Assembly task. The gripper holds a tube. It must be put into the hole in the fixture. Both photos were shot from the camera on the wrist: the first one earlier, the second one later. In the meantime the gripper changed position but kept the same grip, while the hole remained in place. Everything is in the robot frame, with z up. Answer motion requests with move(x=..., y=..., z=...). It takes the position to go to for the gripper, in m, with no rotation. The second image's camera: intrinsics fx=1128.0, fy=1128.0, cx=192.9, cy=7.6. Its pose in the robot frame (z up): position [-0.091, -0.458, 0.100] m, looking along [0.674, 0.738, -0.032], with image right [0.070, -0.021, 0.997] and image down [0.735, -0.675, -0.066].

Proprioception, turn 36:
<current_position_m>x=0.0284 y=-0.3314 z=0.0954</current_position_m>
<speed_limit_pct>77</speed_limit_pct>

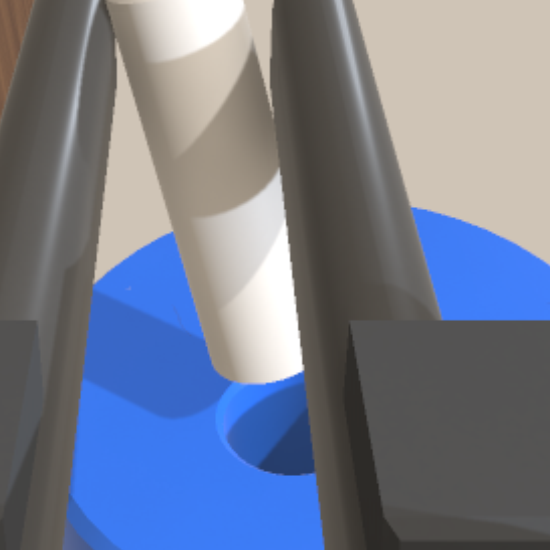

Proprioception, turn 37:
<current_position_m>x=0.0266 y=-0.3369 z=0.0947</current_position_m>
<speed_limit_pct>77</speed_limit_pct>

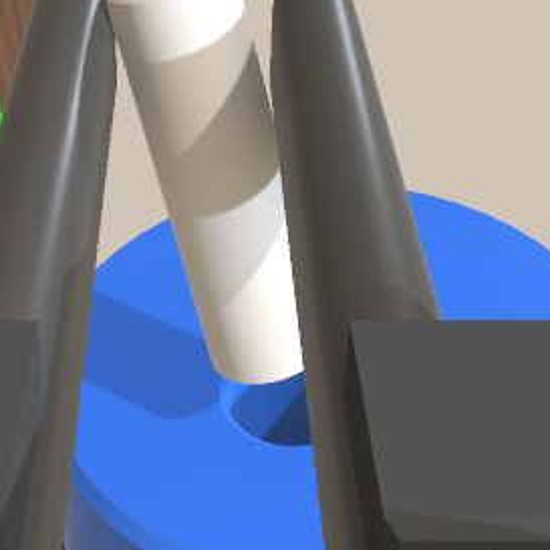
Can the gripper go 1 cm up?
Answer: move(x=0.0266, y=-0.3369, z=0.1047)
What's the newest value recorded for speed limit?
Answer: 77%
